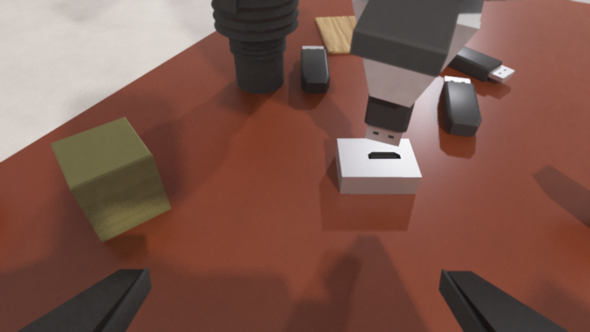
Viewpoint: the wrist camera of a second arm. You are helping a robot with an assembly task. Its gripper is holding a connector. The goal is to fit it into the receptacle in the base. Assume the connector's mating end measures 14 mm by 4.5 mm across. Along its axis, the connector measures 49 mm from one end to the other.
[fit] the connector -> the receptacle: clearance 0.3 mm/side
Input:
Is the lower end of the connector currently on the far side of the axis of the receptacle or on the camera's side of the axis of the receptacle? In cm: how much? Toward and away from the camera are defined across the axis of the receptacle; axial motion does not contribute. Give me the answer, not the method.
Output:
camera's side, 0.40 cm
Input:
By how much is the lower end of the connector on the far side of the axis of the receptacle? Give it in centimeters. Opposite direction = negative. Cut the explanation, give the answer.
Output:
-0.40
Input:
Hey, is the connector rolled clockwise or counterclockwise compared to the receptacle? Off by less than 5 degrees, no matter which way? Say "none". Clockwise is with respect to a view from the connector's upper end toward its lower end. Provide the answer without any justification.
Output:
clockwise
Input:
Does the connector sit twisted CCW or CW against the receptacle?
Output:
It sits twisted 22.5° CW.
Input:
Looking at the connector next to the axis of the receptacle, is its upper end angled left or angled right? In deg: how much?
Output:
0.0 degrees
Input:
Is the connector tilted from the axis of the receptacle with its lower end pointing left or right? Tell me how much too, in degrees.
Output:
0.0 degrees
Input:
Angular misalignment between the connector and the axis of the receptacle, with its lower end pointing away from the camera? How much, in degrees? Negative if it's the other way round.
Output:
0.0
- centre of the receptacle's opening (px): (384, 155)
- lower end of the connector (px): (382, 139)
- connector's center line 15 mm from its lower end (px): (389, 109)
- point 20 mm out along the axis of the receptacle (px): (392, 118)
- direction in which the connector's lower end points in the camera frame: [-0.01, 0.72, 0.69]
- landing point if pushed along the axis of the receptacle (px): (378, 160)
